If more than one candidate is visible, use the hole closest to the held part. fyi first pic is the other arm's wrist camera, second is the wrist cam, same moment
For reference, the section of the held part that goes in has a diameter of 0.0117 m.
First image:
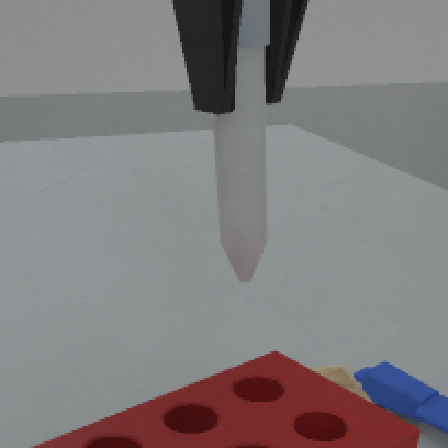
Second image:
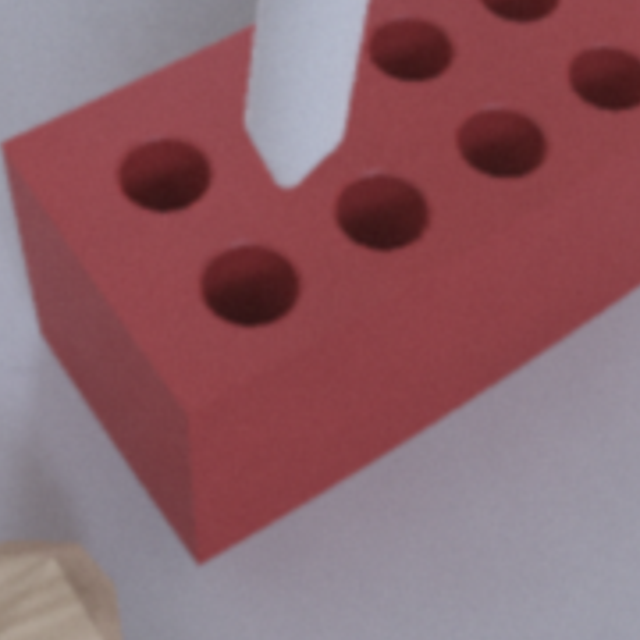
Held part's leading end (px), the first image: (245, 280)
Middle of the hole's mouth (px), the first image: (259, 387)
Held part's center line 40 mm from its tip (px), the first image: (239, 113)
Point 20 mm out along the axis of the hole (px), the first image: (262, 320)
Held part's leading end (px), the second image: (286, 178)
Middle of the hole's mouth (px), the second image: (250, 283)
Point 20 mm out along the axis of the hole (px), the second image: (251, 201)
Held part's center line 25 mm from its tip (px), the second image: (307, 35)
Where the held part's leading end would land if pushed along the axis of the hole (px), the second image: (280, 303)
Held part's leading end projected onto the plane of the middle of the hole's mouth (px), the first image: (241, 381)
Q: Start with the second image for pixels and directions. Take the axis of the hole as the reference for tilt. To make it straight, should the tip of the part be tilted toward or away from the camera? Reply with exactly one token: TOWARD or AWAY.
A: AWAY
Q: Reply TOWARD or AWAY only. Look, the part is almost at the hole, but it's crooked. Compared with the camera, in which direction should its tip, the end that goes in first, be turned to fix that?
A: AWAY
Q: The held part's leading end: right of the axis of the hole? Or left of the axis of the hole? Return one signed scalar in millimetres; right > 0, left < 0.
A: 4
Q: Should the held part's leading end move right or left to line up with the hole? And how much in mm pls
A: Left, 4 mm
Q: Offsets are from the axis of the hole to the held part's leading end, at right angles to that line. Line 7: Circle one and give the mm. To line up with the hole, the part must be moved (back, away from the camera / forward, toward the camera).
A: Back, away from the camera, 3 mm
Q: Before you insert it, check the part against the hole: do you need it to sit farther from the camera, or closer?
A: Farther
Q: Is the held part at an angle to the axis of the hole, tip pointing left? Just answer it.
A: Yes
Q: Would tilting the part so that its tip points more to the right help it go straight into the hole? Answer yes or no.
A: yes
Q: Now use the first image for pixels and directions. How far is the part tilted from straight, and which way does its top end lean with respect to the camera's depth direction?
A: 3 degrees, top end toward the camera
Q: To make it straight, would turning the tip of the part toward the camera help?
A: Yes
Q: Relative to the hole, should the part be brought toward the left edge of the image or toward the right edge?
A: It should be brought toward the right edge.
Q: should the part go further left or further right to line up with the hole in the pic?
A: further right
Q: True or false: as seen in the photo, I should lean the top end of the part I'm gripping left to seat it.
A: False
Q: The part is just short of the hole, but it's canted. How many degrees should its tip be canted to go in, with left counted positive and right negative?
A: +3°
